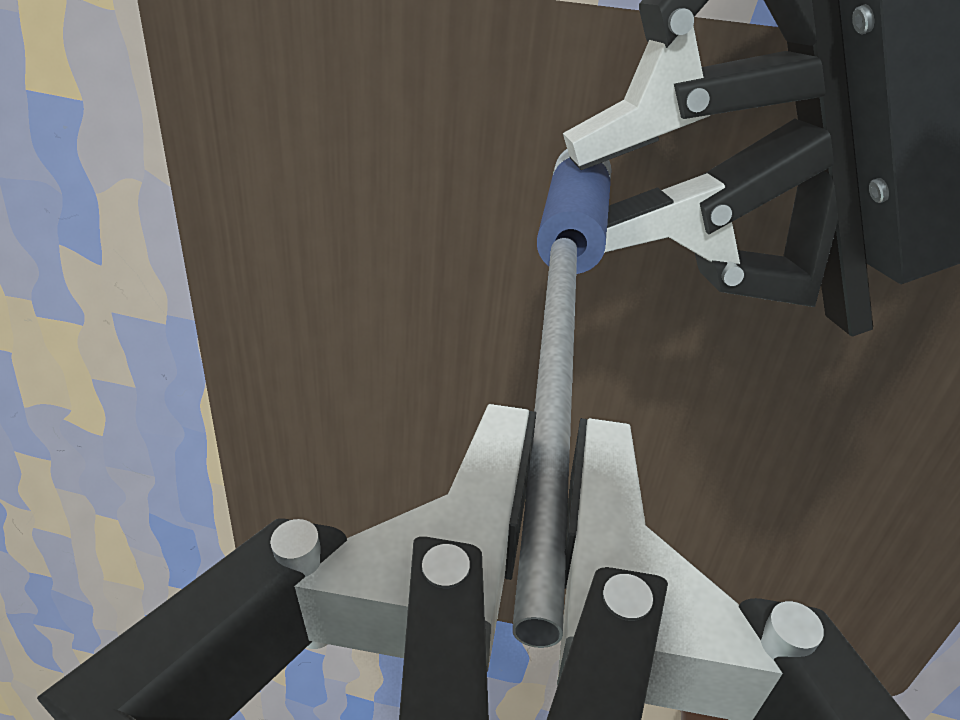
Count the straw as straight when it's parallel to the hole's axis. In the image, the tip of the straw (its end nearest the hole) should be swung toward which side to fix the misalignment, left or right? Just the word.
right

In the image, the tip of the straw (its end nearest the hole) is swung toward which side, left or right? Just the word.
left

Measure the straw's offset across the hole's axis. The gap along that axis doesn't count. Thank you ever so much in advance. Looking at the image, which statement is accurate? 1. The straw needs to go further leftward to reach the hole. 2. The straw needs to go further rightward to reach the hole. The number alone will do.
2

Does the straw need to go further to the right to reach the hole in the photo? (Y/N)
Y

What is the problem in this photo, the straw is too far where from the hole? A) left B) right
A
